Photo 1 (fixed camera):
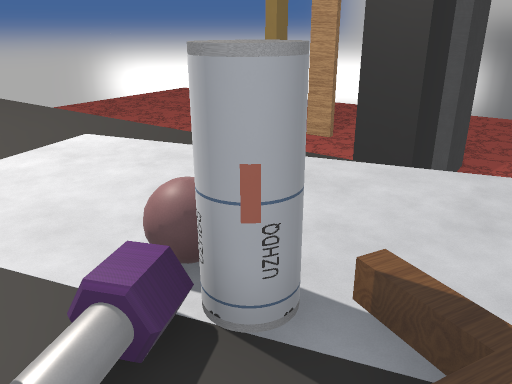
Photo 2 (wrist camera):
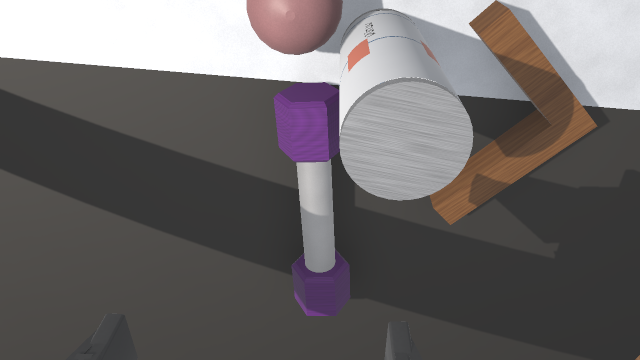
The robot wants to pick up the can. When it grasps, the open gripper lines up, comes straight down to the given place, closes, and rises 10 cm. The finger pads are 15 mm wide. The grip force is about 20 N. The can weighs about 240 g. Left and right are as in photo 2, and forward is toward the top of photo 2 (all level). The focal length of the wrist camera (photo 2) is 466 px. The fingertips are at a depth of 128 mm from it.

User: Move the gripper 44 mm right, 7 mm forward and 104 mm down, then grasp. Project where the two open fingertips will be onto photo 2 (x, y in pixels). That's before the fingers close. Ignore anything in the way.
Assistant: [311, 145] and [466, 148]

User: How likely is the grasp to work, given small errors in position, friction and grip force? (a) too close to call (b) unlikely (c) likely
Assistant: c

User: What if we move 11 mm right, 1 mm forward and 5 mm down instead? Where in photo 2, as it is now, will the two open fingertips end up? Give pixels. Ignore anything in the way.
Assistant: [175, 320] and [424, 327]

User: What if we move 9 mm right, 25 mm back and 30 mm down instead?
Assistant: [202, 317] and [399, 322]

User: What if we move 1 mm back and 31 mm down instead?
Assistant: [168, 262] and [377, 267]

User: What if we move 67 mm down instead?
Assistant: [196, 201] and [371, 204]

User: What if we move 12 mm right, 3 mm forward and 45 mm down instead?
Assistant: [212, 229] and [411, 233]

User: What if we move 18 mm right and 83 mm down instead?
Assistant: [248, 181] and [412, 184]

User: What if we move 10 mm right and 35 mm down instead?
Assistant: [201, 254] and [407, 258]
